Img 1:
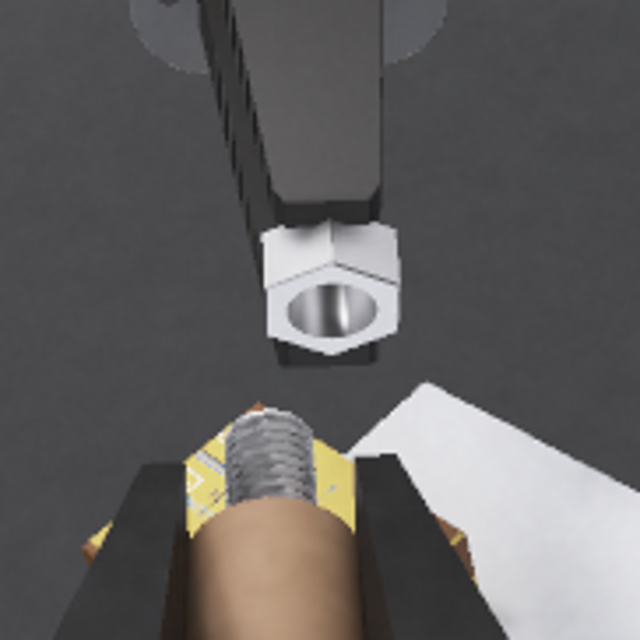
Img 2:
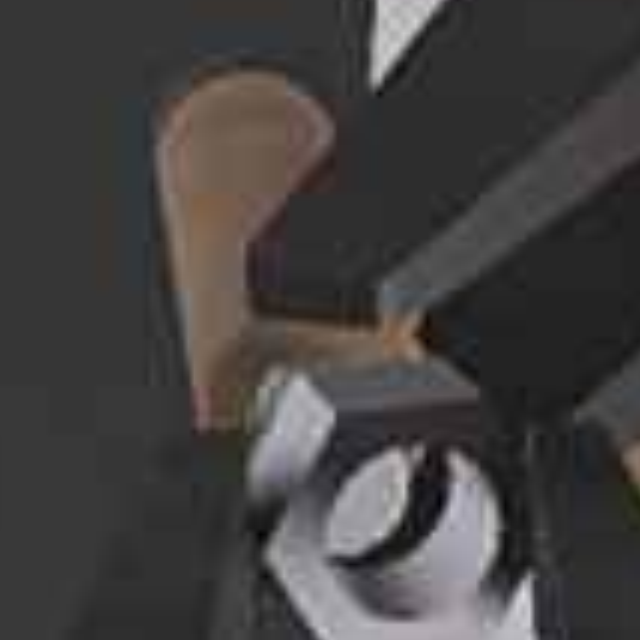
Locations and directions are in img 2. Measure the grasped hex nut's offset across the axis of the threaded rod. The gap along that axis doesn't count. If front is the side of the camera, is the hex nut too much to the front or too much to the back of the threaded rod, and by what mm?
Too much to the front, 7.8 mm.
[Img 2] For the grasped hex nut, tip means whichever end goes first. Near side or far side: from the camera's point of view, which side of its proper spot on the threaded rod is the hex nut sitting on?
Near side
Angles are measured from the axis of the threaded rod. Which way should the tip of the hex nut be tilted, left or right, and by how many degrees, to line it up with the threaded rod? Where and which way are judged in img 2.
Right, 10 degrees
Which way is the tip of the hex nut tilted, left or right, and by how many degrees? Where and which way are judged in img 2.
Left, 10 degrees
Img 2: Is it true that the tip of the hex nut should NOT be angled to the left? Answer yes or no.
yes
